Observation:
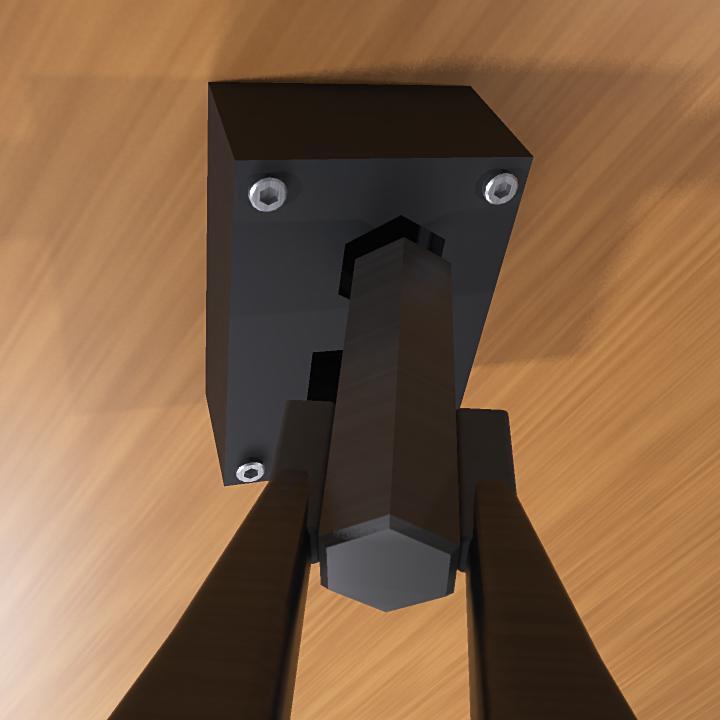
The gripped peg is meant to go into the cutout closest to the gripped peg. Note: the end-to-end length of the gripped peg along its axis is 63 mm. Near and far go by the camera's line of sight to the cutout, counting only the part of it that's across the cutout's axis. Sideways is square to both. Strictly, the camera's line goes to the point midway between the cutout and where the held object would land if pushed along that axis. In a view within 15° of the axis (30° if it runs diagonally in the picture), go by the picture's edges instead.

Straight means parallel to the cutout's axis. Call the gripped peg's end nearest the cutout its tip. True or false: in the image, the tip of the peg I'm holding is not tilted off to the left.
True

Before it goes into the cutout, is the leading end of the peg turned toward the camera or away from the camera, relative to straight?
away

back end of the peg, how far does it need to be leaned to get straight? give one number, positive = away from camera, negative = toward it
+11°

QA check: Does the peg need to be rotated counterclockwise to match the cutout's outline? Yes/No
No

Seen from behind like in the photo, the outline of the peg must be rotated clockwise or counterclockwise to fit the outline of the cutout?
clockwise

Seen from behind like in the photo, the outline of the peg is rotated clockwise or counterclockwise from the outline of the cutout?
counterclockwise

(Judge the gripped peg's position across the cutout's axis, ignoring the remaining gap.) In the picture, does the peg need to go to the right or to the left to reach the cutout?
It needs to go to the left.

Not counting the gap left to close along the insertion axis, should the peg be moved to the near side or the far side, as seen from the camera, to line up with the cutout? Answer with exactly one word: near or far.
far

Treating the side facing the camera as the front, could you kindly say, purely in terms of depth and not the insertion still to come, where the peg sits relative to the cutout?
In front of it
